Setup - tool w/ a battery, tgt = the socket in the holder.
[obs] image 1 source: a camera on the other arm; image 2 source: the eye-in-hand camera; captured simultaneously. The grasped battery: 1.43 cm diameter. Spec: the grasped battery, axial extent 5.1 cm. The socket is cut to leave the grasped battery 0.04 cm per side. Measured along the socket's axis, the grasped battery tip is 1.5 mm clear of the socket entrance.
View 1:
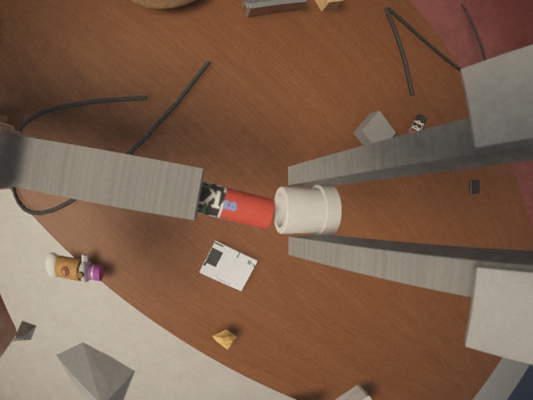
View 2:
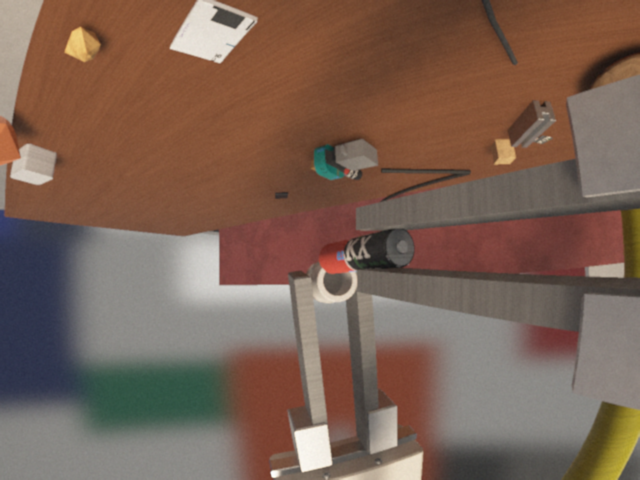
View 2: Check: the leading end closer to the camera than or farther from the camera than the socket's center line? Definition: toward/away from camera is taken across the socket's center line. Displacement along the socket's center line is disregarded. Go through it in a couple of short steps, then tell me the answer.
View 2: leading end at x=331, y=258, socket at x=337, y=280
View 1: leading end at x=269, y=214, socket at x=279, y=210
Let g be the gap along the axis, d the offset away from view 2's camera, and s the offset downward in view 2
s ≈ -11.0 mm
In view 2 it looks -2.4 mm out along the axis: 0.29 g + 0.95 d + 0.11 s = -2.4
In view 1 it looks 4.7 mm out along the axis: 0.96 g + 0.01 d - 0.29 s = 4.7
Solving: g = 1.6 mm, d = -1.7 mm
=> Closer
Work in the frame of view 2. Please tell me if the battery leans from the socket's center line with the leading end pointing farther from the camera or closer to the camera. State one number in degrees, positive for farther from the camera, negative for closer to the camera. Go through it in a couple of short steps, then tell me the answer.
Leading end at x=331, y=258
50 mm back along its center line: x=400, y=247
If it were straight, that would be at x=373, y=246
The difference has a component of 28.8 px farther from the camera
At about 2.6 px/mm, that's 28.8 / 2.6 = 11.1 mm
Its tail end leans asin(11.1 / 50) = 13° that way, so its leading end points closer to the camera
=> -13
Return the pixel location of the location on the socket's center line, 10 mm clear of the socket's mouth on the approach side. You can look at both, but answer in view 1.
x=257, y=209
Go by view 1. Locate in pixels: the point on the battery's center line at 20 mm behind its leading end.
x=228, y=203
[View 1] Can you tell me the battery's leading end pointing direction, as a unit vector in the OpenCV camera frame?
[0.94, 0.24, 0.26]
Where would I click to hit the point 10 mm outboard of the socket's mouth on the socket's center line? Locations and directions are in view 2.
x=344, y=280
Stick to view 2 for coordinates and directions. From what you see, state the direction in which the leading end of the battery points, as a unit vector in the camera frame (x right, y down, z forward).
[-0.45, 0.13, 0.88]
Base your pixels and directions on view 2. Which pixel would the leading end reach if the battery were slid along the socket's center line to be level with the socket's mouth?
x=330, y=258
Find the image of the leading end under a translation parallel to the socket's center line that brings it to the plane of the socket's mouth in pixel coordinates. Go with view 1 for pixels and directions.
x=272, y=214
